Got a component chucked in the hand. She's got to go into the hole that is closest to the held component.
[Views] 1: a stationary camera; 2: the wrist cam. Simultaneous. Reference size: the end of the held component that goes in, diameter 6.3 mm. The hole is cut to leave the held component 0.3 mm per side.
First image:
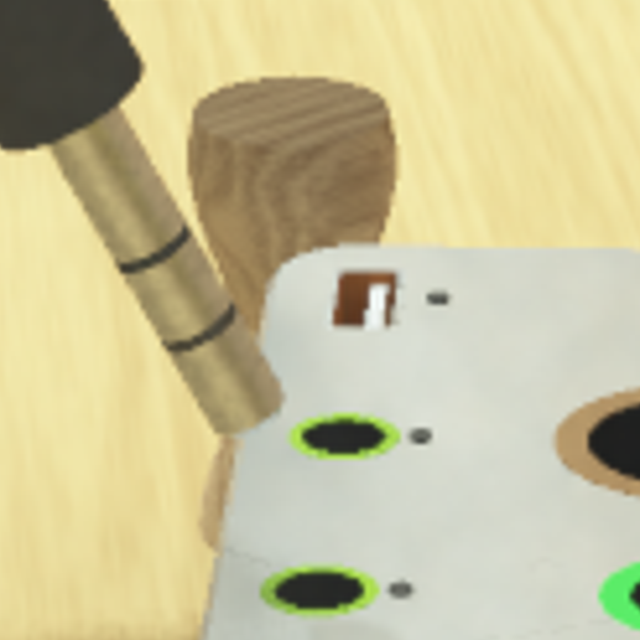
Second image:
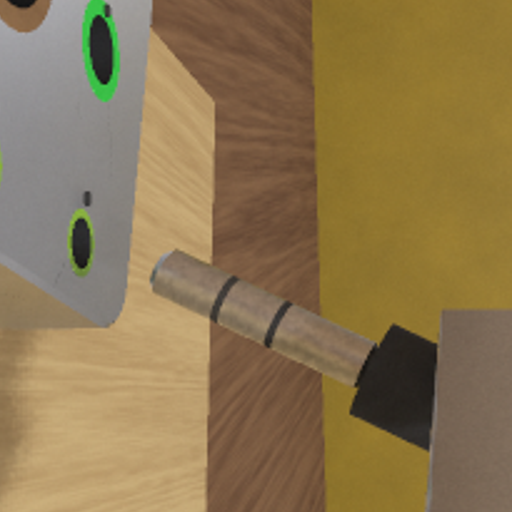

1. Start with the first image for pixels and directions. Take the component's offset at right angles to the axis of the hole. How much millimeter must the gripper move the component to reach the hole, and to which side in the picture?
4.7 mm to the right

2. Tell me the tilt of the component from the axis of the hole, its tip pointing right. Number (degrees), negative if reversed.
+26

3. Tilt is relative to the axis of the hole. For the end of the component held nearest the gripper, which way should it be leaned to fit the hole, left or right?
right

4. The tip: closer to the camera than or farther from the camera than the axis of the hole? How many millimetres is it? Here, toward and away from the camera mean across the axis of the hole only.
Farther, 5.2 mm

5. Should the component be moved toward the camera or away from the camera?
toward the camera
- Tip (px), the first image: (254, 421)
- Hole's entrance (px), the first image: (319, 590)
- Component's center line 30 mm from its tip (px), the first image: (69, 102)
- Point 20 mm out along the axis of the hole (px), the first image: (314, 354)
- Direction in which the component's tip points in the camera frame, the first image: [0.43, 0.76, 0.48]
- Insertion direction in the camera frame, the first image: [0.00, 0.88, 0.47]
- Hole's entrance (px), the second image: (81, 243)
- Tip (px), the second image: (159, 268)
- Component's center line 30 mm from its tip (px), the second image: (372, 368)
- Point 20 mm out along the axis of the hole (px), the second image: (232, 240)
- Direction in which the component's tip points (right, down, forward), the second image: [-0.91, -0.42, 0.04]
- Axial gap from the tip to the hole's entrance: 12.2 mm
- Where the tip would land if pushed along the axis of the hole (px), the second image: (63, 269)
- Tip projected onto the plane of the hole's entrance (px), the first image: (258, 562)
